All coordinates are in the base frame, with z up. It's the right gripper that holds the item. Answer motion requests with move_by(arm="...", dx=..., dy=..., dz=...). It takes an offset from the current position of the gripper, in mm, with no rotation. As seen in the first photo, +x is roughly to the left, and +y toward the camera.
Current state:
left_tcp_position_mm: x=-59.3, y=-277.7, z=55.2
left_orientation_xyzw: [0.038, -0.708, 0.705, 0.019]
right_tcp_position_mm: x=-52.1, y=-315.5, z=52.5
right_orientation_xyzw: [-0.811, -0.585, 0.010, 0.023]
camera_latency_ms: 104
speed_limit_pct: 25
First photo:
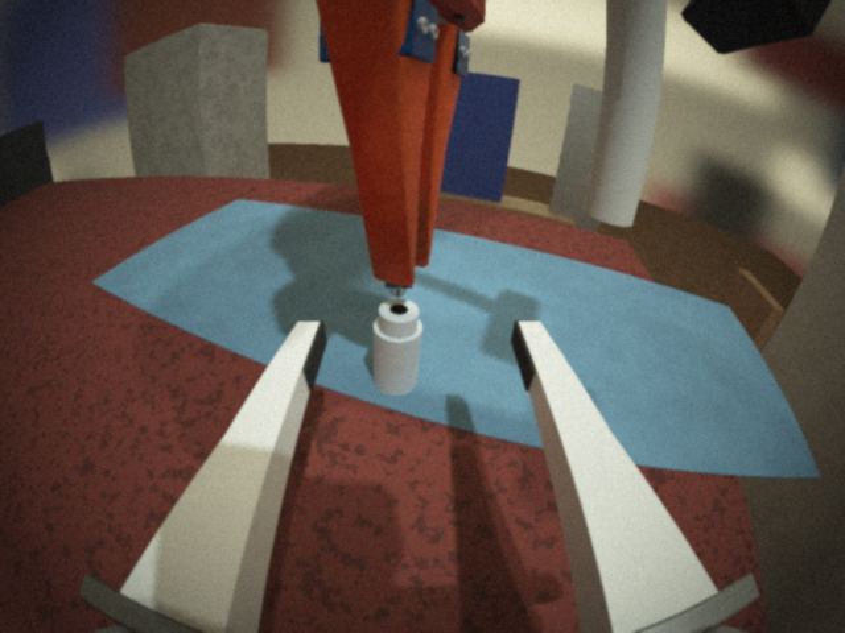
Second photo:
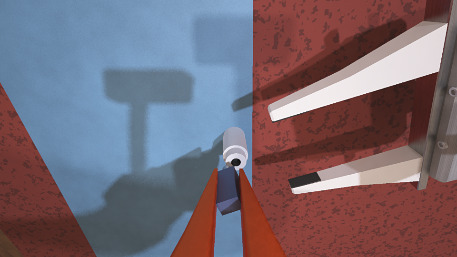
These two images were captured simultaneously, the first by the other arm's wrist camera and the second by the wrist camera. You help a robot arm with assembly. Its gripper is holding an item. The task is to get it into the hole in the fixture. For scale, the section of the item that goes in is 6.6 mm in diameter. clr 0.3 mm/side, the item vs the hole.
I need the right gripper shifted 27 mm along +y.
move_by(arm="right", dx=0.0, dy=27.0, dz=0.0)
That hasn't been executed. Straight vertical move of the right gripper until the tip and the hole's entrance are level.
move_by(arm="right", dx=0.0, dy=0.0, dz=-2.3)
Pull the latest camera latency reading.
104 ms
